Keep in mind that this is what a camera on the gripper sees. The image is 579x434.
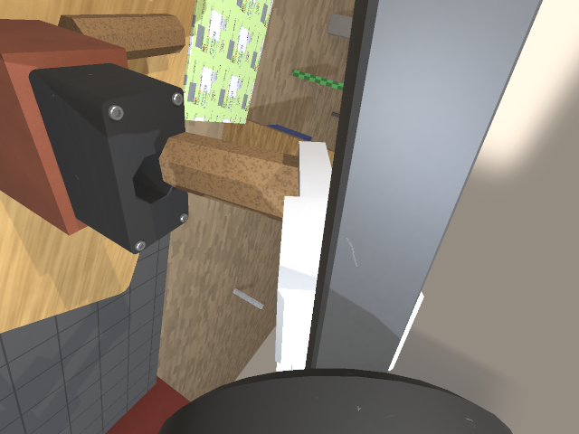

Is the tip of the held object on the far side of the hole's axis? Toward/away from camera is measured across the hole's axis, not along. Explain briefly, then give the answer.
Leading end at [181, 161], hole at [157, 178]
Gap along the axis ≈ 11.7 mm
Pushed straight in, it lands at [165, 153]
Its miss has a component of 3.4 px to the near side
Scale that way ≈ 1.32 px/mm
Offset = 3.4 / 1.32 = 2.6 mm
Final answer: no
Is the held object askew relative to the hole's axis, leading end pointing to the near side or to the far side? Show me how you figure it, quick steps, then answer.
If it were straight, the held object would be seen about 51° from end-on
It's seen about 47° from end-on
Its back end leans 51 - 47 = 4° to the near side, so its leading end points to the far side
Final answer: far side
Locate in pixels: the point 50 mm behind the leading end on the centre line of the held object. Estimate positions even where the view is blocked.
[261, 182]
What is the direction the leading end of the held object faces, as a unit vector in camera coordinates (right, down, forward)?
[-0.89, -0.28, 0.37]
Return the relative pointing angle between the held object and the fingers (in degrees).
65 degrees
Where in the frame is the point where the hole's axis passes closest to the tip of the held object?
[173, 186]
